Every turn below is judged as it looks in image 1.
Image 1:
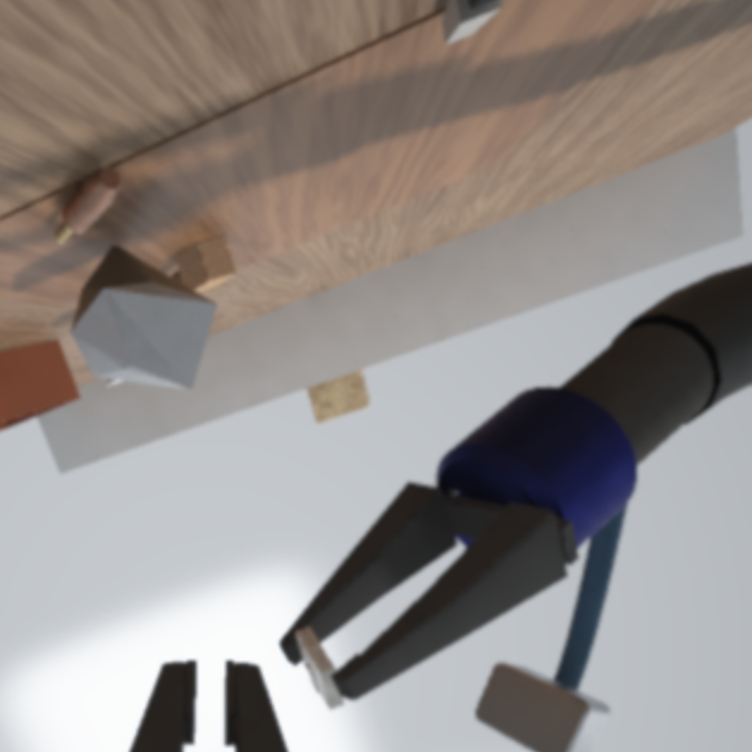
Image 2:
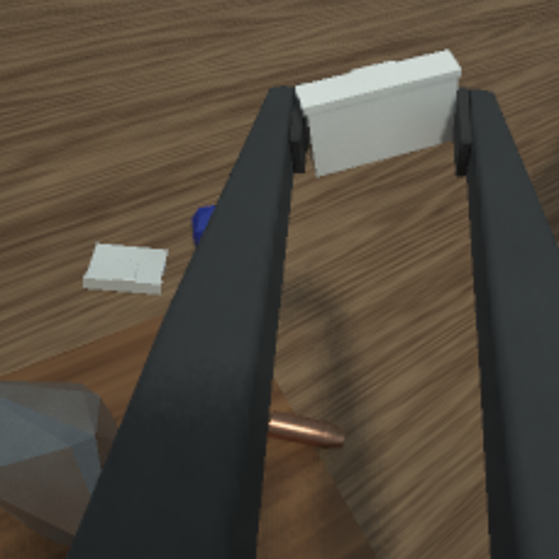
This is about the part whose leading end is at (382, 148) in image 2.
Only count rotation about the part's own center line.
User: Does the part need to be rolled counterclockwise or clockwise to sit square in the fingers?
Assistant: counterclockwise
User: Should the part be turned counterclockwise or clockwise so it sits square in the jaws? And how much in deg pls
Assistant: counterclockwise, 19.0°
